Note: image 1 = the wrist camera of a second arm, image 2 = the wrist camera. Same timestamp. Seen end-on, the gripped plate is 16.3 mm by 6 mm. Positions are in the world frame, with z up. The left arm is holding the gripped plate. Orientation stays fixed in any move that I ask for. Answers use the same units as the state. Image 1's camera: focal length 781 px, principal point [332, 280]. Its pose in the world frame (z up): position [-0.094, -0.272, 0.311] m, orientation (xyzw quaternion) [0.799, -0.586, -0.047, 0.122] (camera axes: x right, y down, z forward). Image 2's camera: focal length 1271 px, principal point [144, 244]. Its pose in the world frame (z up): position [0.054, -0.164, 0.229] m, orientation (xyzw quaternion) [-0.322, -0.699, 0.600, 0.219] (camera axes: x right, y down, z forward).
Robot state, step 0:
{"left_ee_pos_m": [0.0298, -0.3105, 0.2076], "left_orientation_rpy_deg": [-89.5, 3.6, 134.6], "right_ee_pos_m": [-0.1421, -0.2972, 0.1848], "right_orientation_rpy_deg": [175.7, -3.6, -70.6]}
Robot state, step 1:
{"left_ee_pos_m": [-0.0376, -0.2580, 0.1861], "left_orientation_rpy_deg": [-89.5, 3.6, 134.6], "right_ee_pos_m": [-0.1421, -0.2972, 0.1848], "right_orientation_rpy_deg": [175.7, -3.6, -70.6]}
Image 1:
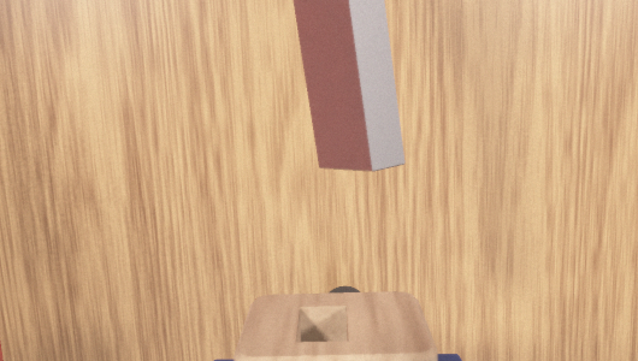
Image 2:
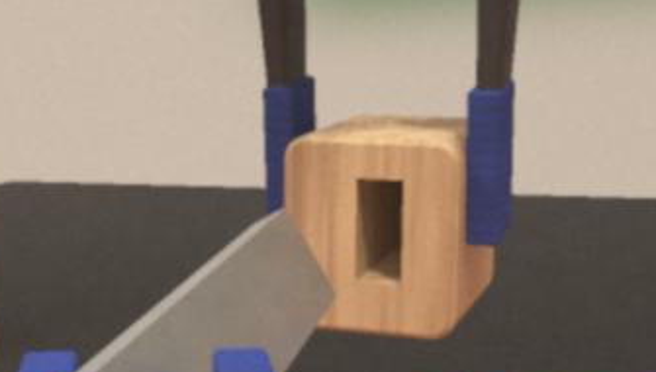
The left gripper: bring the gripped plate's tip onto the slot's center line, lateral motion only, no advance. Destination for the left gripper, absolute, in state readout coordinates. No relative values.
[-0.0398, -0.2517, 0.1857]
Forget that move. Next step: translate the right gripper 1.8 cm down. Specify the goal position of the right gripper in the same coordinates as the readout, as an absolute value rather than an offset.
[-0.1421, -0.2972, 0.1668]
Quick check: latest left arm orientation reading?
[-89.5, 3.6, 134.6]
